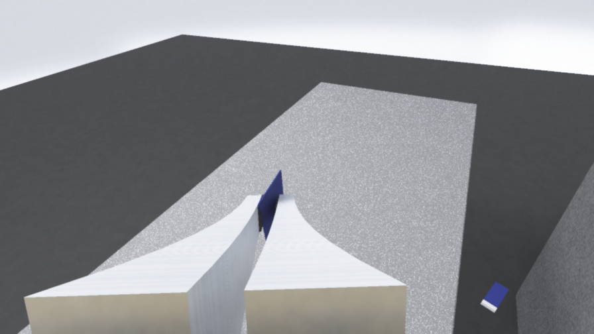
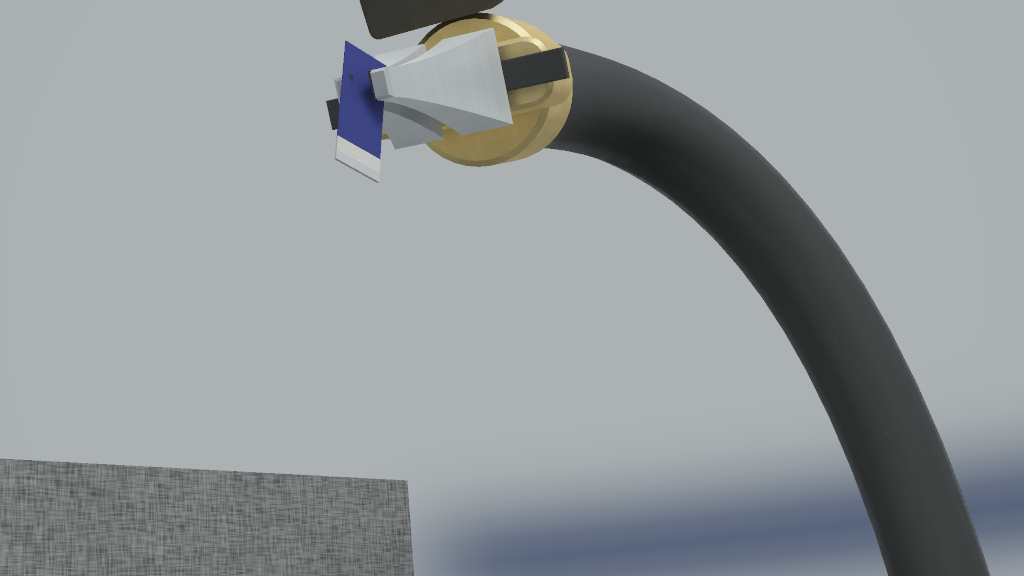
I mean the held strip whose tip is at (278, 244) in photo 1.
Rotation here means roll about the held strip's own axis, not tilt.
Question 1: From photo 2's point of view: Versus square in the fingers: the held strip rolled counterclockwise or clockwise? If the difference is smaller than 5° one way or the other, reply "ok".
counterclockwise
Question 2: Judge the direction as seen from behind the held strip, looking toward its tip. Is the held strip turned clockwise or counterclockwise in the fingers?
clockwise
